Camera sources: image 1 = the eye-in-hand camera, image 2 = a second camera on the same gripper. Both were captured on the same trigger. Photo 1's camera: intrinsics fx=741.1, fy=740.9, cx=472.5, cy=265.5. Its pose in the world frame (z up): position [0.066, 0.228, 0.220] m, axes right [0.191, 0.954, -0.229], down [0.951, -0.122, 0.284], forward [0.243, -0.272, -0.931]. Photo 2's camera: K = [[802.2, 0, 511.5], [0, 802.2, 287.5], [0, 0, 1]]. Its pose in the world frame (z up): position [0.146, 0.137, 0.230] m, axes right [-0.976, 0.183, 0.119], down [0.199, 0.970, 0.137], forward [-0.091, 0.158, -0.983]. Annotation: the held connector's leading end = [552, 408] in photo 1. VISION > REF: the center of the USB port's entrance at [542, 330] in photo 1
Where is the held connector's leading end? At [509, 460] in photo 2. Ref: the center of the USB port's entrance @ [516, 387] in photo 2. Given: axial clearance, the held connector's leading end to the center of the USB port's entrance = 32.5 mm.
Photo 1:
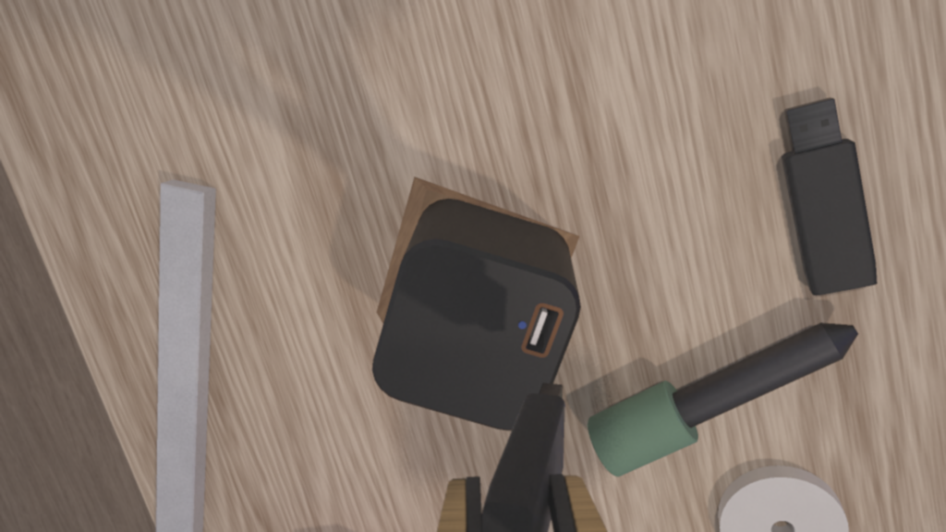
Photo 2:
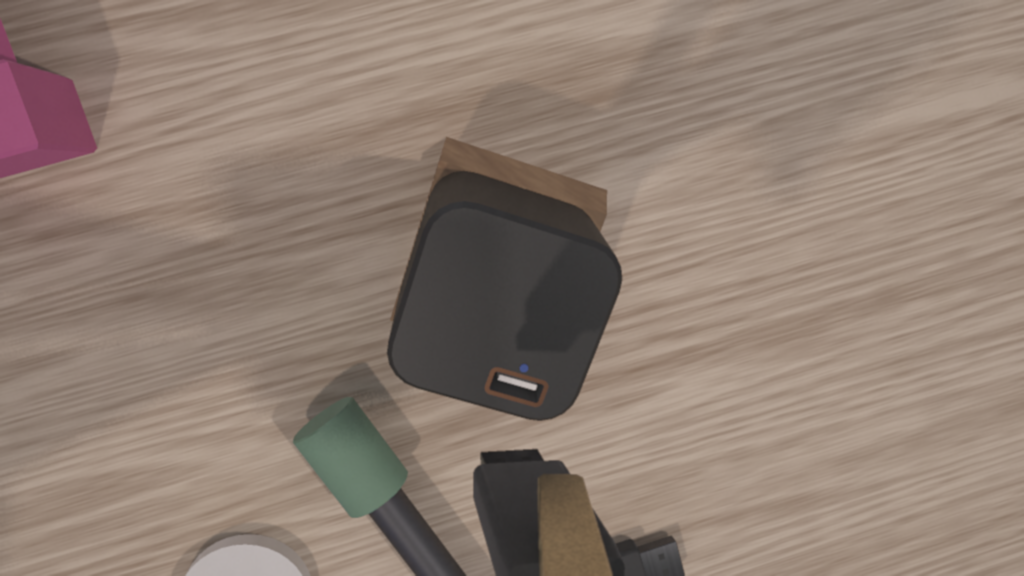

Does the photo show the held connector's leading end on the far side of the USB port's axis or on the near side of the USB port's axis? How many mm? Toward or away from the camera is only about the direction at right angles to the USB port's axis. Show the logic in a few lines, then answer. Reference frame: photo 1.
Photo 1: tip at [552, 408], USB port at [542, 330]
Photo 2: tip at [509, 460], USB port at [516, 387]
Let g be the gap along the axis, d the offset away from photo 1's camera, and s the offset to the right in photo 1
s ≈ 0.7 mm
In photo 1 it looks 17.2 mm out along the axis: 0.43 g + 0.91 d = 17.2
In photo 2 it looks -3.8 mm across the axis (right is positive): -1.0 d - 0.06 s = -3.8
Solving: g = 32.0 mm, d = 3.8 mm
Answer: 3.8 mm to the far side
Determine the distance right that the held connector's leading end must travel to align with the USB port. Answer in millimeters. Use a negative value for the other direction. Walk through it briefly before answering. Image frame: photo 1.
Tip at [552, 408], USB port at [542, 330]
Gap along the axis ≈ 32.5 mm
Pushed straight in, it lands at [546, 343]
Its miss has a component of 2.7 px right
Scale that way ≈ 3.85 px/mm
Offset = 2.7 / 3.85 = 0.7 mm
Answer: -0.7
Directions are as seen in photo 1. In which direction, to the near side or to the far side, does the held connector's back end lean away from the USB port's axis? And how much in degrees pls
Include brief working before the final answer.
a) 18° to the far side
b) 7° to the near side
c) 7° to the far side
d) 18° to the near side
Tip at [552, 408]
30 mm back along its center line: [530, 478]
If it were straight, that would be at [560, 494]
The difference has a component of 16.0 px to the near side
At about 4.6 px/mm, that's 16.0 / 4.6 = 3.5 mm
Its back end leans asin(3.5 / 30) = 7° that way, so its tip points to the far side
Answer: b
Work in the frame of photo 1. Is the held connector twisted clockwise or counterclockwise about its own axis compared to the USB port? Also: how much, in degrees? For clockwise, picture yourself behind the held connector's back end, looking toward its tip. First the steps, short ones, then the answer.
Across its tip, its midline runs from [542, 407] to [562, 409]
Matched to the USB port, that would run from [542, 404] to [561, 412]
So it's rolled about 18° counterclockwise
Answer: 18° counterclockwise
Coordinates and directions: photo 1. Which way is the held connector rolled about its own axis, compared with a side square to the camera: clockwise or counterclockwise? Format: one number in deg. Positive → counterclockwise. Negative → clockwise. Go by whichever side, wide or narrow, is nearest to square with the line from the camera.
+14
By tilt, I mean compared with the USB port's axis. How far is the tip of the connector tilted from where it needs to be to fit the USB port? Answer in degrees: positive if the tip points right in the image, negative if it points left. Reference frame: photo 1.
+10°
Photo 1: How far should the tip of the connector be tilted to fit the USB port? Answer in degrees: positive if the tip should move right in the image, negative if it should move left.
-10°
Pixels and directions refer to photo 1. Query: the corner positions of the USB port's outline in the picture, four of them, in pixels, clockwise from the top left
[540, 306], [559, 312], [543, 354], [524, 348]
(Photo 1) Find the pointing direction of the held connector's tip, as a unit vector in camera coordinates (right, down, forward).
[0.23, -0.24, 0.94]
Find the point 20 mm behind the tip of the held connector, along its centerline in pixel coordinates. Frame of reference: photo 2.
[526, 498]
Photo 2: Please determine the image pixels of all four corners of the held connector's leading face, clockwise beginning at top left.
[480, 451], [537, 447], [537, 469], [480, 472]
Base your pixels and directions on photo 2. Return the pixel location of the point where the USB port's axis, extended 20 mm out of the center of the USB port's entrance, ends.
[522, 426]
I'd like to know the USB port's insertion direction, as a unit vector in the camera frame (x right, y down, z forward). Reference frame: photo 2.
[-0.06, -0.31, 0.95]
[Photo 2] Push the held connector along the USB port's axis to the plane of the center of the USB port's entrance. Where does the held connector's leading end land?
[501, 391]
